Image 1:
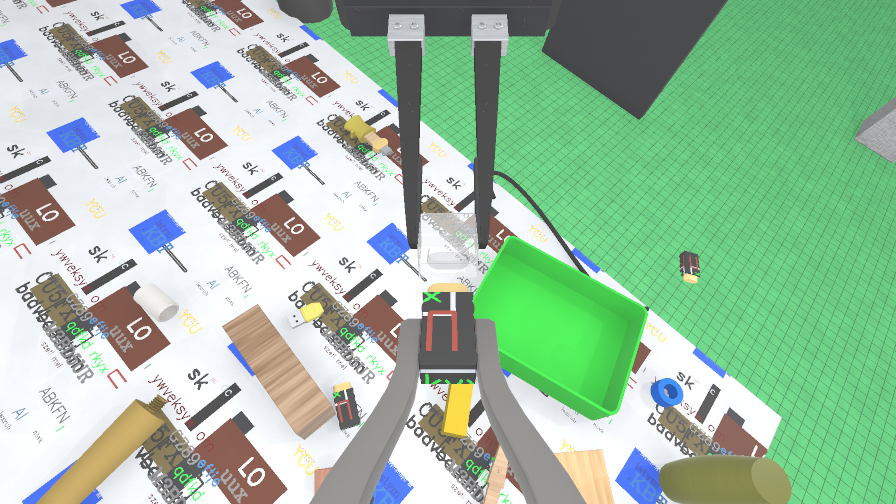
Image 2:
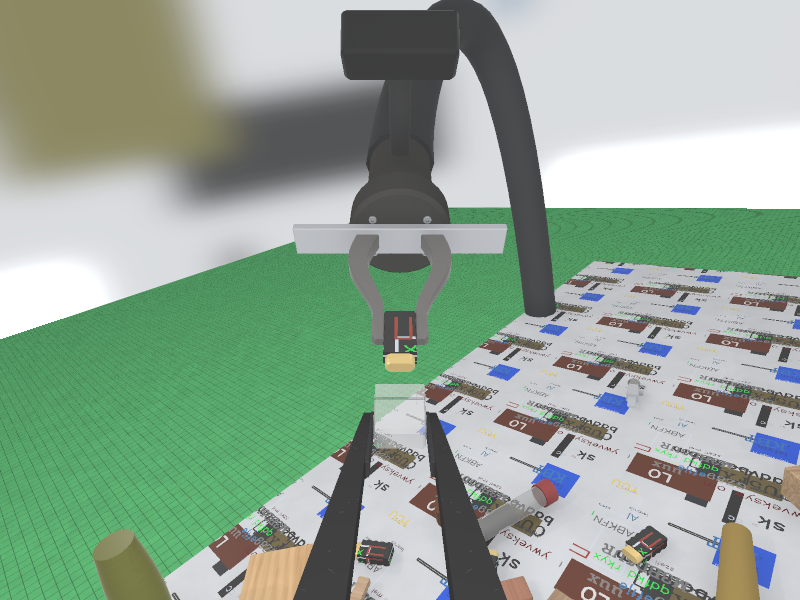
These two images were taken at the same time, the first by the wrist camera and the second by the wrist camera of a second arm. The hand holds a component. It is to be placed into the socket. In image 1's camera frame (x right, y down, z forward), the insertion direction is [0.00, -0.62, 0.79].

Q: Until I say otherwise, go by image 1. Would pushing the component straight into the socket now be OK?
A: Yes. It's lined up and straight, so push it straight in.
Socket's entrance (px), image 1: [448, 262]
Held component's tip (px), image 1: [448, 290]
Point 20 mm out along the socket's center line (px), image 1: [448, 301]
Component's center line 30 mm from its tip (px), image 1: [448, 362]
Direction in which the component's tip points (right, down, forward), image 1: [0.00, -0.62, 0.79]
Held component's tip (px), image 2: [399, 367]
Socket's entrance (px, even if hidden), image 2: [399, 393]
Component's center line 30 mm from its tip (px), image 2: [399, 322]
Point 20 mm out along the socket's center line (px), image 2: [399, 359]
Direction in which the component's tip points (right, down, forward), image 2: [0.00, 0.69, -0.73]
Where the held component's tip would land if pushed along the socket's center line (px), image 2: [399, 393]
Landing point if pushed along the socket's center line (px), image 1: [448, 262]
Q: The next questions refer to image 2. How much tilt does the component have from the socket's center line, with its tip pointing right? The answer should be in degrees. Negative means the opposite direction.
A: 0
